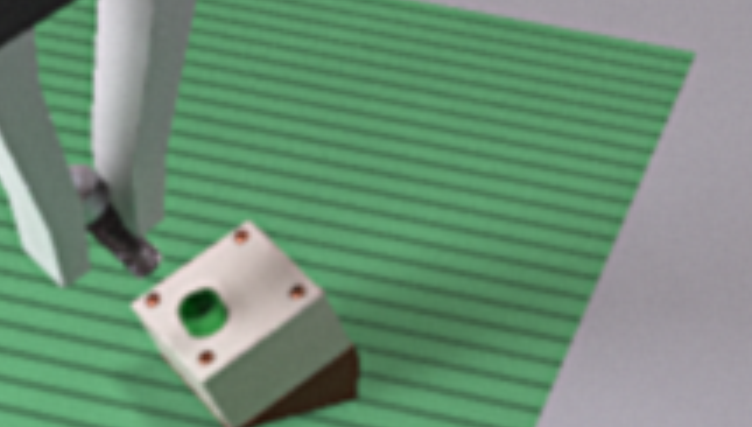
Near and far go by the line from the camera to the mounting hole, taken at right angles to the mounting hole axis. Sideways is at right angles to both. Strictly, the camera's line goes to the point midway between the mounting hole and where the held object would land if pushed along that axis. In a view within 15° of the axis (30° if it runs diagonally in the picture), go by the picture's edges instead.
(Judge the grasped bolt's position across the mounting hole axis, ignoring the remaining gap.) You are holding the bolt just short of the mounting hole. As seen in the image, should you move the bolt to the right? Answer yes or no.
Yes

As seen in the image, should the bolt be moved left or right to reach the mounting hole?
Right

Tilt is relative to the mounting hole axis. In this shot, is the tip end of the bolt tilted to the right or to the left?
It's tilted to the right.
